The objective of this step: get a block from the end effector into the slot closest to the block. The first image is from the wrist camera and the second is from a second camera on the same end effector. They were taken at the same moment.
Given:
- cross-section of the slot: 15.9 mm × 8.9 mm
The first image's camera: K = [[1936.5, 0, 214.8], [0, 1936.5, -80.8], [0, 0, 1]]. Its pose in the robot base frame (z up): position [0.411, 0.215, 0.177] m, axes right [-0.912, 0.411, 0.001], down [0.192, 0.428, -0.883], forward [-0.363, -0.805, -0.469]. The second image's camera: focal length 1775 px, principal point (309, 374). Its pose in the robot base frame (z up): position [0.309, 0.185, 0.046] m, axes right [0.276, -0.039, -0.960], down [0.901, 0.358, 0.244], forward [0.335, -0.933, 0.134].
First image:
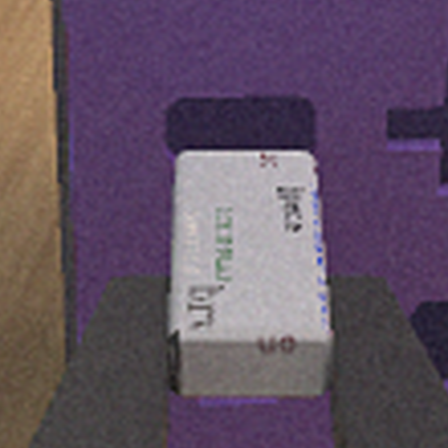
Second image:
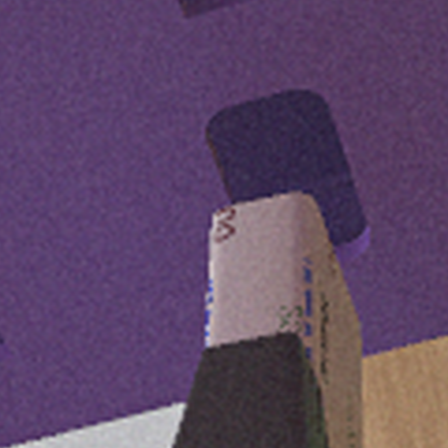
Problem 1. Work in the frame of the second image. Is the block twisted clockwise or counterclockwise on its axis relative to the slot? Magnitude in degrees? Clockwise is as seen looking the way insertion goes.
0 degrees
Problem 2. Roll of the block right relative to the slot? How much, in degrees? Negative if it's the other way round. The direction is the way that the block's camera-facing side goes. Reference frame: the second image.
0
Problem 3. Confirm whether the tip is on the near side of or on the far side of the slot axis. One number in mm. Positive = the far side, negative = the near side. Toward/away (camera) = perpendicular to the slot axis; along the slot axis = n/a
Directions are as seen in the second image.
0.1
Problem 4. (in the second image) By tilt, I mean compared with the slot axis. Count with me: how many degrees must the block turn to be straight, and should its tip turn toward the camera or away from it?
3 degrees, away from the camera.
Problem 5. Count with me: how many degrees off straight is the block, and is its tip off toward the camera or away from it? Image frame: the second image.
3 degrees, toward the camera.
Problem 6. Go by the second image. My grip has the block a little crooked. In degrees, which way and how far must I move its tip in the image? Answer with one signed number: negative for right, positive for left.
4°
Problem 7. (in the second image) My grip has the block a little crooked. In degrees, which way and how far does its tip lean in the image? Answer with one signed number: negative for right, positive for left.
-4°
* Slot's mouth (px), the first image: (240, 132)
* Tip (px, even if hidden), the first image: (245, 178)
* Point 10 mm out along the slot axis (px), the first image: (245, 188)
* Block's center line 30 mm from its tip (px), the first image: (249, 358)
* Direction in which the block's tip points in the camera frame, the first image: [0.00, -0.40, 0.92]
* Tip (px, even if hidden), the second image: (288, 270)
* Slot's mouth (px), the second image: (290, 186)
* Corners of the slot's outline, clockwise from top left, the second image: (196, 115), (320, 81), (377, 253), (262, 283)
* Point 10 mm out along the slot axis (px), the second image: (299, 274)
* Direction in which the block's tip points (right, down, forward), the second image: [0.00, -0.71, 0.70]
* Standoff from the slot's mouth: 9.2 mm
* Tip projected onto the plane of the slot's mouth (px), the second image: (281, 189)
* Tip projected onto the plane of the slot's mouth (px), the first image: (240, 127)
